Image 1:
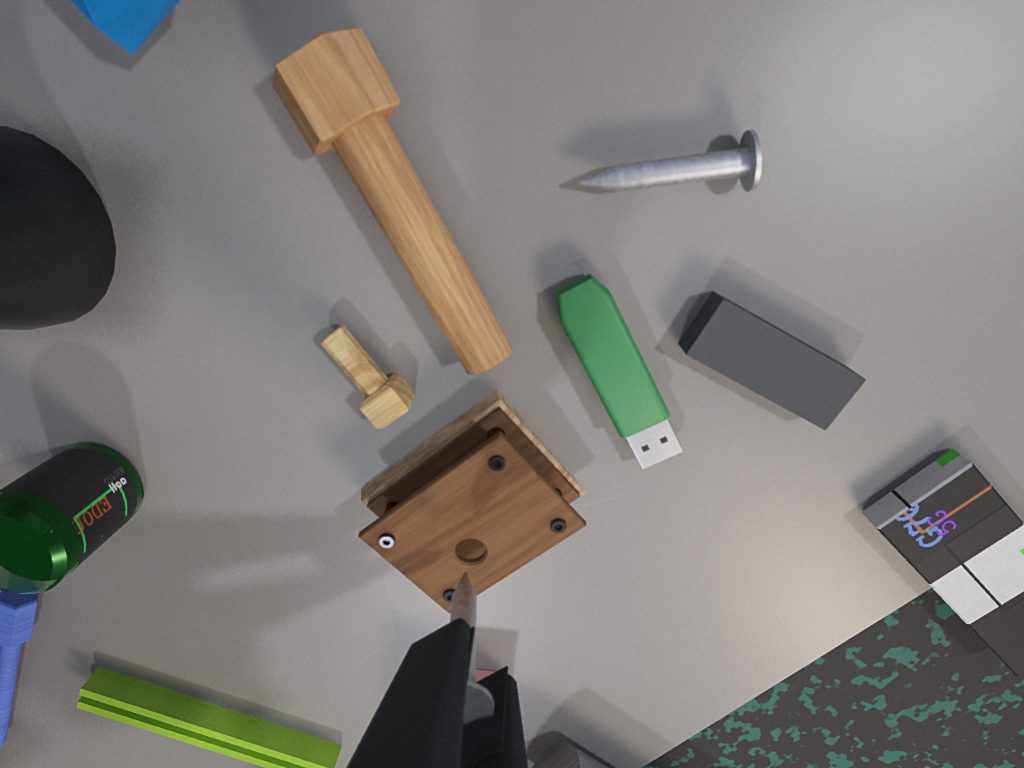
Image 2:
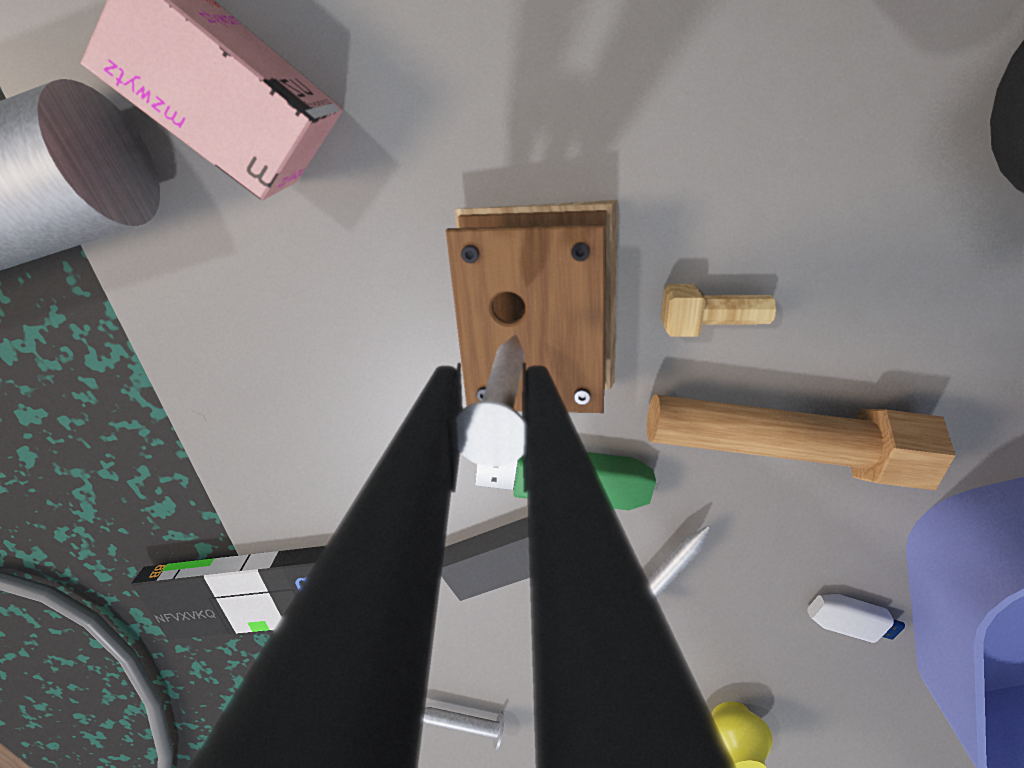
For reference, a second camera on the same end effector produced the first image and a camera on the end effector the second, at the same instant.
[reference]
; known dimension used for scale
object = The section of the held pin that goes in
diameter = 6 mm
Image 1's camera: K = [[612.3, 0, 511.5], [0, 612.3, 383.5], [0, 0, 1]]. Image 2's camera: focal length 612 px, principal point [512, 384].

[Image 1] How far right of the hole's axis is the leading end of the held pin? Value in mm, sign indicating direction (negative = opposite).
-1
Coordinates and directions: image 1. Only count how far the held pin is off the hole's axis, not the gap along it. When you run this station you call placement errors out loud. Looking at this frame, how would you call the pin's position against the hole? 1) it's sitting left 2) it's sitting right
1
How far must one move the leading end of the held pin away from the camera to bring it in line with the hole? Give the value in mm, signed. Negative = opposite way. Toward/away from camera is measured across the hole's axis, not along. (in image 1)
4
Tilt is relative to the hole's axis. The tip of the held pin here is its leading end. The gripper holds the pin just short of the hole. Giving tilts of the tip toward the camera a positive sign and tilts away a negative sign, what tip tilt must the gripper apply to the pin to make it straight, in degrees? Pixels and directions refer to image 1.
+3°
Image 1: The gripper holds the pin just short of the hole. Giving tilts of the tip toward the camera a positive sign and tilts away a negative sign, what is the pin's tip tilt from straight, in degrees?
-3°
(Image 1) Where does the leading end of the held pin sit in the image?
[465, 573]
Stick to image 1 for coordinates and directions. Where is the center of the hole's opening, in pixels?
[470, 552]
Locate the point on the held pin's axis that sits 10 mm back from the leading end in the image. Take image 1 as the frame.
[464, 602]
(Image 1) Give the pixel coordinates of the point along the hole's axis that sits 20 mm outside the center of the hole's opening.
[468, 608]
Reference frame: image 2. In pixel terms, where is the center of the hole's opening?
[508, 308]
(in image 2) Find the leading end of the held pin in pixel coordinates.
[515, 336]
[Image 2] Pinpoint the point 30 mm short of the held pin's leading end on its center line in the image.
[496, 408]
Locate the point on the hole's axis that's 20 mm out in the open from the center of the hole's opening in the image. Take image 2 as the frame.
[493, 343]
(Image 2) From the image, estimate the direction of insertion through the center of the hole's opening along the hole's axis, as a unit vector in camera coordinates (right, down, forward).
[0.15, -0.48, 0.86]
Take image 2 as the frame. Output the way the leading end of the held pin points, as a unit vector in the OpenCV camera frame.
[0.12, -0.51, 0.85]
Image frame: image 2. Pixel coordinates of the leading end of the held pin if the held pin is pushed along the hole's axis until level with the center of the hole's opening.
[522, 315]
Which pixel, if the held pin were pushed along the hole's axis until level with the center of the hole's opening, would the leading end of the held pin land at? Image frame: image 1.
[467, 541]
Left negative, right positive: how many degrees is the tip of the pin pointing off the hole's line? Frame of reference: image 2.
-2°
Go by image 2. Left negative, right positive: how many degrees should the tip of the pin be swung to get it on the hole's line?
2°
